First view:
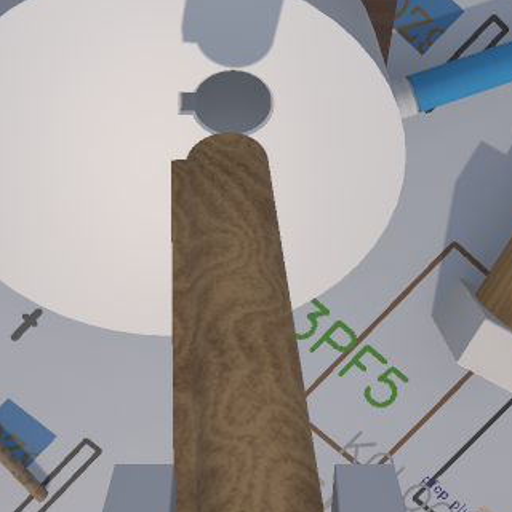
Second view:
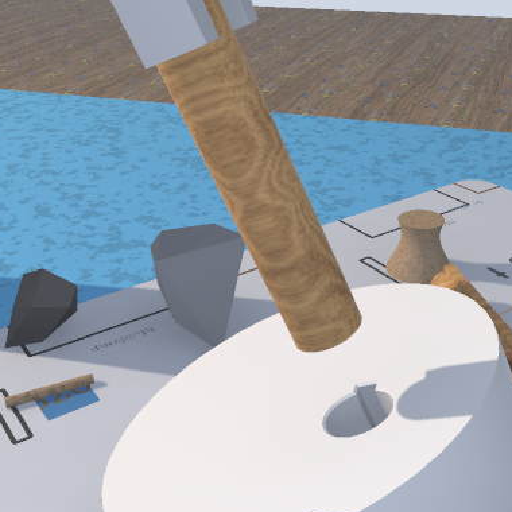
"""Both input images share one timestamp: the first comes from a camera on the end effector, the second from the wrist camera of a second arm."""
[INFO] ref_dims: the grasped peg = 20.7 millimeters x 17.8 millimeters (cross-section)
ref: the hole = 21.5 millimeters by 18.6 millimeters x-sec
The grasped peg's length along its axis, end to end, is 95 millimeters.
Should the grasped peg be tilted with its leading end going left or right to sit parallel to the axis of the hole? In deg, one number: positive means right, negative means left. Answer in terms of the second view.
-1

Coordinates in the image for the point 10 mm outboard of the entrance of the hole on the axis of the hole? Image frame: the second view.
(344, 379)

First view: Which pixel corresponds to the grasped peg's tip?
(226, 165)

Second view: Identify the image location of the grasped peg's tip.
(328, 329)

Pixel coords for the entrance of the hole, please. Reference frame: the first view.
(232, 104)

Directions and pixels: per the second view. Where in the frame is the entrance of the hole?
(358, 411)

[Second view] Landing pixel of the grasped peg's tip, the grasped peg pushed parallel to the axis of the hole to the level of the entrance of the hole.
(363, 406)

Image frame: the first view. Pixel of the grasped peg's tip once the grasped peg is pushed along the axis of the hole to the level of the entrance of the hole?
(225, 101)

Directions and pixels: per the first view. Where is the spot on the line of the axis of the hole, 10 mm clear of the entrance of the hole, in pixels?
(233, 130)

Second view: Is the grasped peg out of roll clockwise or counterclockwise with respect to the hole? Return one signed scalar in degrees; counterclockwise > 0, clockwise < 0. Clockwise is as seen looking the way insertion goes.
4

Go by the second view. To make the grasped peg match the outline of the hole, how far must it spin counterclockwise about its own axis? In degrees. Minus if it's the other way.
-4

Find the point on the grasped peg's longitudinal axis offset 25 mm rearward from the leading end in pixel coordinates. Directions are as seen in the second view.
(288, 244)

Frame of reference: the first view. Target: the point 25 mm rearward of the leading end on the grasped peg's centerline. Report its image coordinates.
(234, 250)

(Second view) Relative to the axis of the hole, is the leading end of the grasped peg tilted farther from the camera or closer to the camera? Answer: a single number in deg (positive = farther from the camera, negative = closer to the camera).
3

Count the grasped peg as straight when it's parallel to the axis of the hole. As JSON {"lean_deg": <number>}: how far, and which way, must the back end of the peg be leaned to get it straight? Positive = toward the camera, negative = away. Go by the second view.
{"lean_deg": -3}
